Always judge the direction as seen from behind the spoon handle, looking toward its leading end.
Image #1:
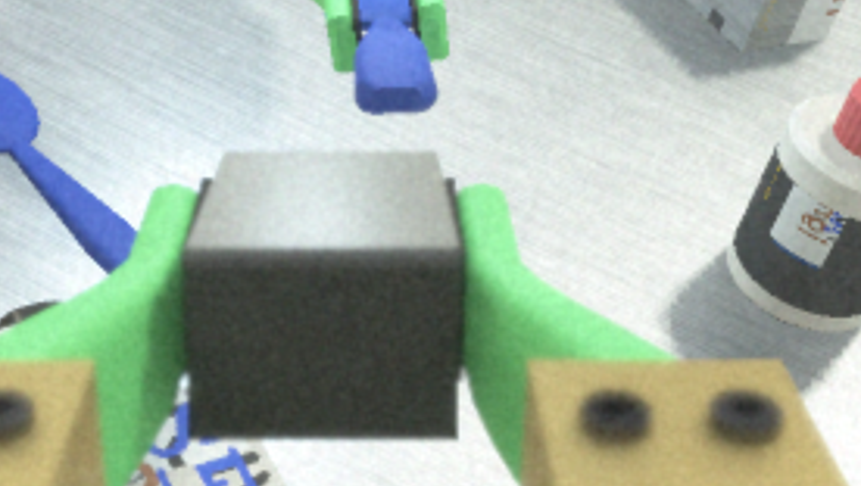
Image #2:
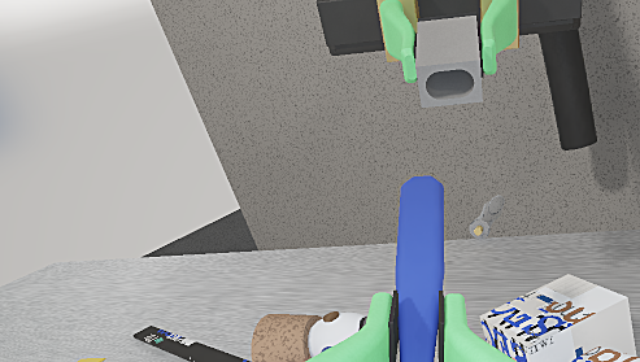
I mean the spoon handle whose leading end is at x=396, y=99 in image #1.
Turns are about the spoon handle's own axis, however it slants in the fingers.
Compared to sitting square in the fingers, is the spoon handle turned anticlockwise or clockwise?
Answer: anticlockwise
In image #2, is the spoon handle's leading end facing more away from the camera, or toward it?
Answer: away
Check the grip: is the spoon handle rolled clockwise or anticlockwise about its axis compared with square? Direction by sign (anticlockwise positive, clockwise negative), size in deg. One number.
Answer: 5.4
